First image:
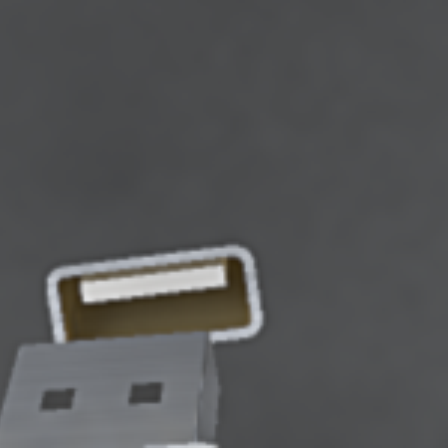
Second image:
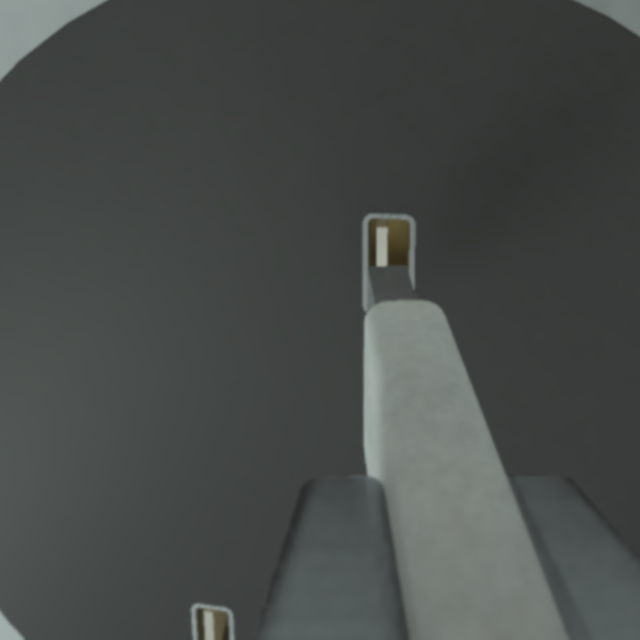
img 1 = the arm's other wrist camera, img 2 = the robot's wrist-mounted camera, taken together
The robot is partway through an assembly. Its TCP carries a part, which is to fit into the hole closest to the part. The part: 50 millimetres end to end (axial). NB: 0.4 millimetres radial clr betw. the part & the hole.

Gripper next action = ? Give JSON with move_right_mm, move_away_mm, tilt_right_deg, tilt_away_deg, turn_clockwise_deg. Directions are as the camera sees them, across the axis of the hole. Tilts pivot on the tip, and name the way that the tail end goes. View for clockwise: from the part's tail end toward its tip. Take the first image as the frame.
{"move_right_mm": 1.7, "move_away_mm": -0.3, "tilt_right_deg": 2, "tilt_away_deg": -10, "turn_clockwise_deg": 0}
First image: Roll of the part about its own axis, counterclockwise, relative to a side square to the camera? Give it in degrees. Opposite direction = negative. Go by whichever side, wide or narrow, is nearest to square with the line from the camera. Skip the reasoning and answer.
+18
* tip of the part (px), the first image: (119, 366)
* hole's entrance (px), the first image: (154, 302)
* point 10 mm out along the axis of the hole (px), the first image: (145, 377)
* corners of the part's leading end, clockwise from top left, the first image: (19, 343), (210, 328), (220, 390), (31, 404)
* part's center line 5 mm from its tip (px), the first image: (109, 420)
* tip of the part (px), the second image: (386, 311)
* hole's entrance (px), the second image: (388, 265)
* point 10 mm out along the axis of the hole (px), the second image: (387, 303)
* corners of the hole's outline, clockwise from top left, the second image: (368, 217), (410, 219), (408, 313), (368, 310)
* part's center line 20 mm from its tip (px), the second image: (416, 441)
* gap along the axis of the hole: 8.6 mm
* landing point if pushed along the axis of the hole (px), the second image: (387, 278)
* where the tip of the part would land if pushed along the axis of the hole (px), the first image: (128, 302)
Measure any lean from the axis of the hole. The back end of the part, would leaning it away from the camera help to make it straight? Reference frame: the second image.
No
